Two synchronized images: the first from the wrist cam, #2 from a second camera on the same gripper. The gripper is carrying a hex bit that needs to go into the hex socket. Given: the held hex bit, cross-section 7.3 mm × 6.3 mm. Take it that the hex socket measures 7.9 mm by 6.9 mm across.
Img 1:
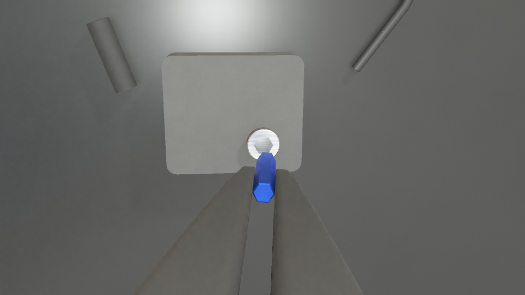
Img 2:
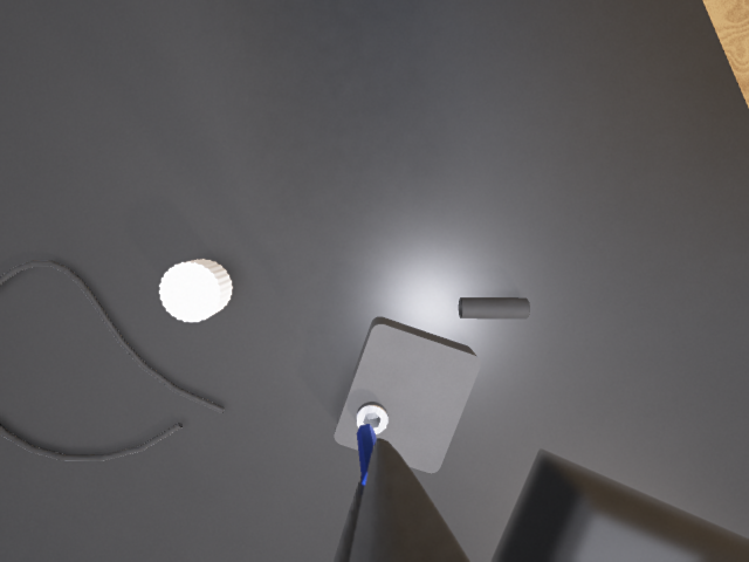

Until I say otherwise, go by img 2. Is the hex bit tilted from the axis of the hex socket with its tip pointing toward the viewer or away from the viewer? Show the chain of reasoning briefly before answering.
Tip at [365, 431]
20 mm back along its center line: [369, 453]
If it were straight, that would be at [365, 459]
The difference has a component of 5.5 px toward the viewer
At about 2.68 px/mm, that's 5.5 / 2.68 = 2.1 mm
Its rear end leans asin(2.1 / 20) = 6° that way, so its tip points away from the viewer
Answer: Away

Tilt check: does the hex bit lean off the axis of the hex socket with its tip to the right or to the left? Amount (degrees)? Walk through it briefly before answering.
Tip at [365, 431]
20 mm back along its center line: [369, 453]
If it were straight, that would be at [365, 459]
The difference has a component of 4.2 px to the right
At about 2.87 px/mm, that's 4.2 / 2.87 = 1.5 mm
Its rear end leans asin(1.5 / 20) = 4° that way, so its tip points to the left
Answer: 4° left

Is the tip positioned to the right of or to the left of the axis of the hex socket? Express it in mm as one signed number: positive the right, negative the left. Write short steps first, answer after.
Tip at [365, 431], hex socket at [372, 420]
Gap along the axis ≈ 11.1 mm
Pushed straight in, it lands at [365, 418]
Its miss has a component of 6.2 px to the left
Scale that way ≈ 2.38 px/mm
Offset = 6.2 / 2.38 = 2.6 mm
Answer: -2.6

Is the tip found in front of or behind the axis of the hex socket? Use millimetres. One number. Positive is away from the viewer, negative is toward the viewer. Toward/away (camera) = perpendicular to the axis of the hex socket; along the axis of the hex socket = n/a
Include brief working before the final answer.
Img 2: tip at [365, 431], hex socket at [372, 420]
Img 1: tip at [266, 160], hex socket at [263, 145]
Let g be the gap along the axis, d the offset away from img 2's camera, and s the offset to the right in img 2
s ≈ -2.6 mm
In img 2 it looks 4.1 mm out along the axis: 0.44 g + 0.9 d + 0.01 s = 4.1
In img 1 it looks -0.8 mm across the axis (right is positive): 1.0 d = -0.8
Solving: g = 11.0 mm, d = -0.8 mm
Answer: -0.8
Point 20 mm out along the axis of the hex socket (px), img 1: [268, 159]
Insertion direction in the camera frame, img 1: [-0.09, -0.27, 0.96]
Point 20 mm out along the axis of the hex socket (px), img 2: [372, 445]
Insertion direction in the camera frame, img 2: [-0.01, -0.14, 0.99]
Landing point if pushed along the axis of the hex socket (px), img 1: [263, 152]
